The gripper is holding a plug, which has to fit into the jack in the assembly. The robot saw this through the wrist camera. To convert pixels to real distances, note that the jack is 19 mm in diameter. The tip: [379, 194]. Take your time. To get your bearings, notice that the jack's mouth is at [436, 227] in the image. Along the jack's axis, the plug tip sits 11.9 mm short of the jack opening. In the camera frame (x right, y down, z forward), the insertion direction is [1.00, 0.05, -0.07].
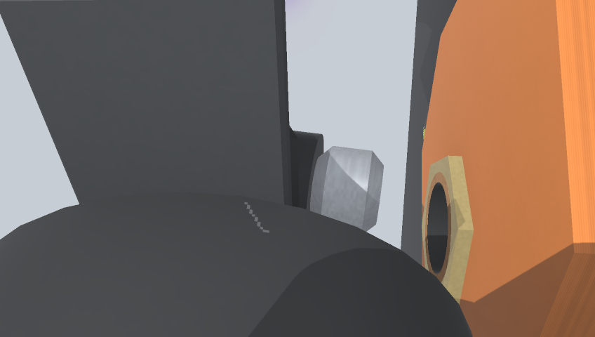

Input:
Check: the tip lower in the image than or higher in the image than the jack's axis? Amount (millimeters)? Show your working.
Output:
Tip at [379, 194], jack at [436, 227]
Gap along the axis ≈ 11.9 mm
Pushed straight in, it lands at [436, 197]
Its miss has a component of 29.9 px up in the image
Scale that way ≈ 4.77 px/mm
Offset = 29.9 / 4.77 = 6.3 mm
Final answer: higher, 6.3 mm

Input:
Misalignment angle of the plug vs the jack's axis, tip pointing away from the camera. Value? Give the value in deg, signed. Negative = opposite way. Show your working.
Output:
If it were straight, the plug would be seen about 84° from end-on
It's seen about 88° from end-on
Its tail end leans 88 - 84 = 4° away from the camera, so its tip points towards the camera
Final answer: -4

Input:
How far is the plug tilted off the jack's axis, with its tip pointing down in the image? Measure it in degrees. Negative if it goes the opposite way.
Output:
5
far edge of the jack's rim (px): [427, 225]
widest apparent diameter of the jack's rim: 92 px
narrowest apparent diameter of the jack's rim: 21 px
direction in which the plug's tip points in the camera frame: [0.98, 0.13, -0.15]
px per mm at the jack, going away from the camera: 1.1
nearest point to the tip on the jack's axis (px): [379, 224]
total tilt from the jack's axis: 7°
